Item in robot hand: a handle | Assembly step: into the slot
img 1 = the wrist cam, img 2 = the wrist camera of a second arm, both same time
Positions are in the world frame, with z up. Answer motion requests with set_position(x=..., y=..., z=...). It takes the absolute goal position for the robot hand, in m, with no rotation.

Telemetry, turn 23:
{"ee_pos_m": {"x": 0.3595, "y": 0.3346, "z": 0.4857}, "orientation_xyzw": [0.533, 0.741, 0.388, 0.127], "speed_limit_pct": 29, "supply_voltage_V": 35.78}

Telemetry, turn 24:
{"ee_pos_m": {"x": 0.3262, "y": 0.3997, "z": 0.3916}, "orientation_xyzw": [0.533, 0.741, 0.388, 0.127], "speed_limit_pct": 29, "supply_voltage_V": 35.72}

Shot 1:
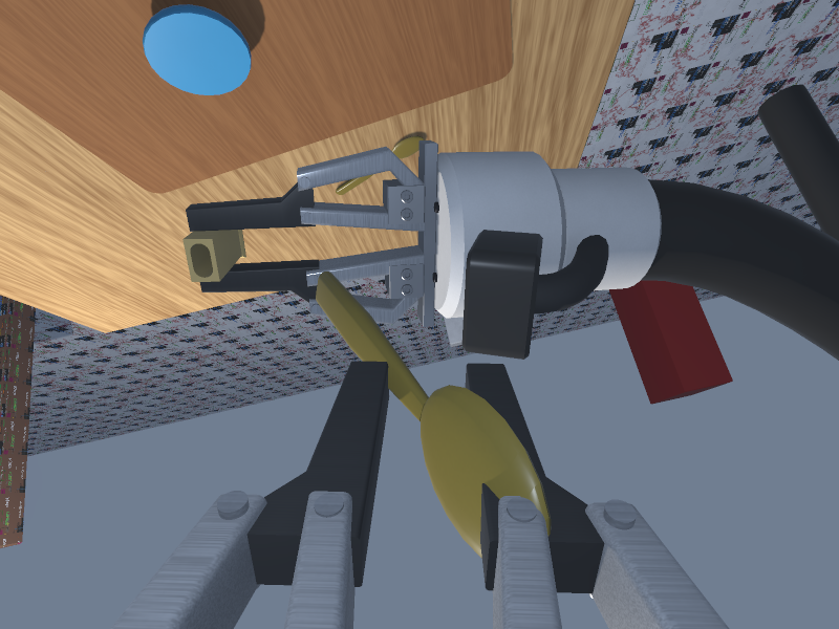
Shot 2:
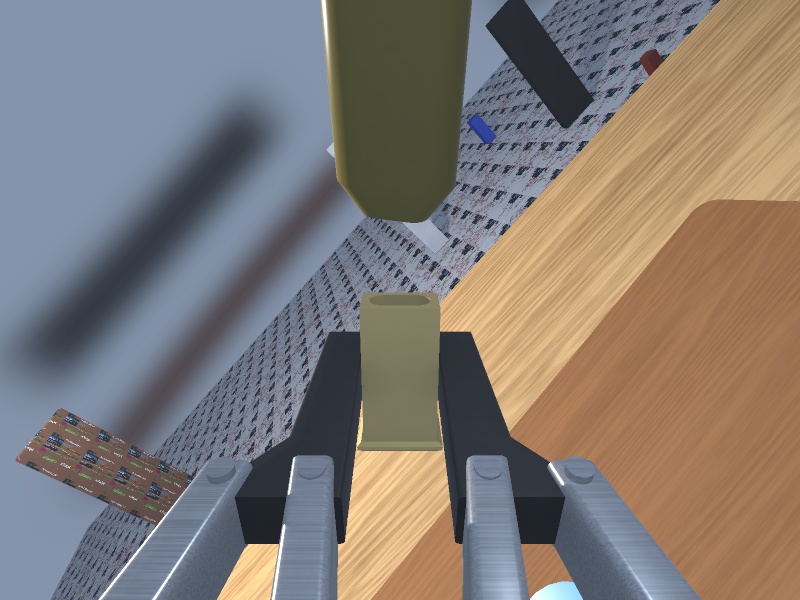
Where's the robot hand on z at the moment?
0.3916
